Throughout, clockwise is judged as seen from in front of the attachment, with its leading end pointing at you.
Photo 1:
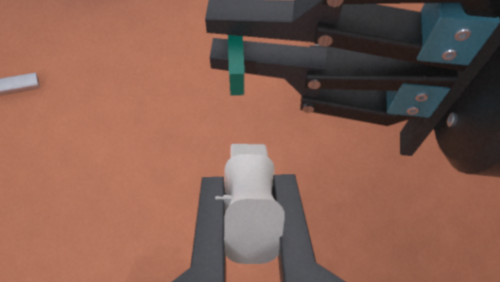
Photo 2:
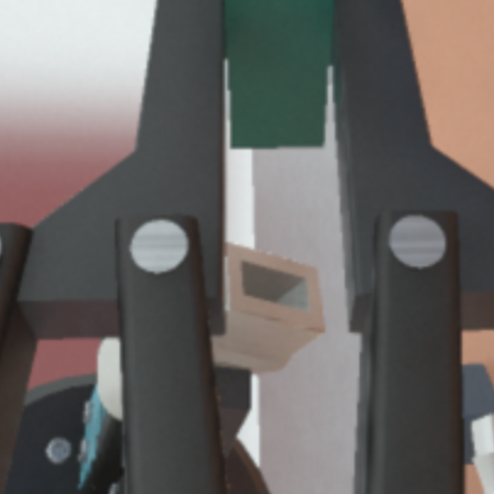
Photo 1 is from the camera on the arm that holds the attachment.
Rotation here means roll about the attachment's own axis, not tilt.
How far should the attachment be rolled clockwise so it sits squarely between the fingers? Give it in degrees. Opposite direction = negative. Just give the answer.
+4
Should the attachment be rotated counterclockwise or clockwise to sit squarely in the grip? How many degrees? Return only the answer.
4° clockwise
